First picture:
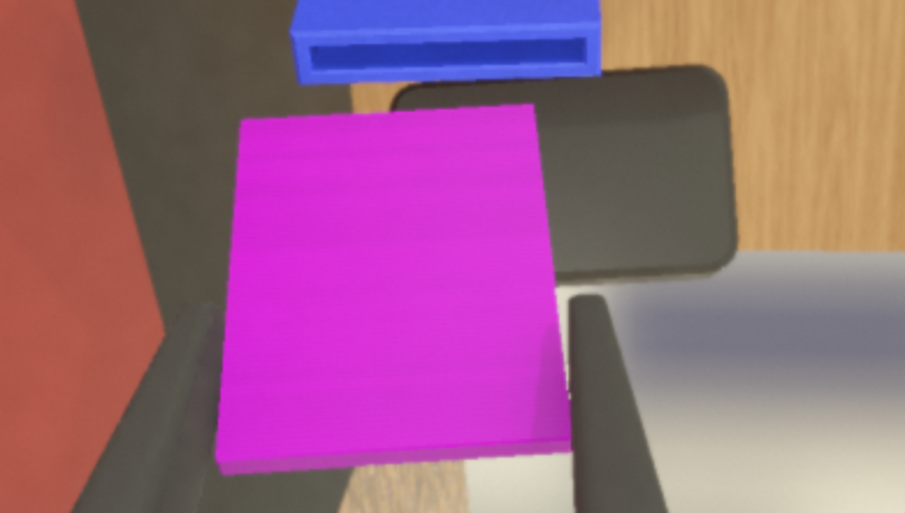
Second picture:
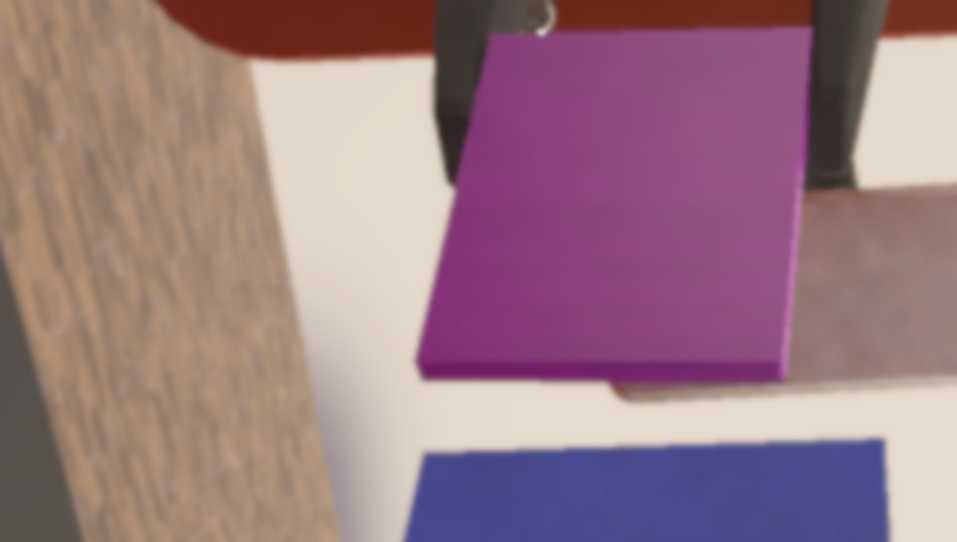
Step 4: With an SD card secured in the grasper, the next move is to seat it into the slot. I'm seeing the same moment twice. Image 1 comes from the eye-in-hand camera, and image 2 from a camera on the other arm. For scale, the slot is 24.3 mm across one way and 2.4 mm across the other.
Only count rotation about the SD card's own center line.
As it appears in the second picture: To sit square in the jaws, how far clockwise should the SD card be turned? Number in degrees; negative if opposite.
2

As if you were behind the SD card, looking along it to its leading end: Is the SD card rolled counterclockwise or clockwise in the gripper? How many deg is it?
Clockwise, 2°

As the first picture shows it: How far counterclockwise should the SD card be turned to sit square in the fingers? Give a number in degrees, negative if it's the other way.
2

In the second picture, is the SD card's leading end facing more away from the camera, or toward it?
Toward
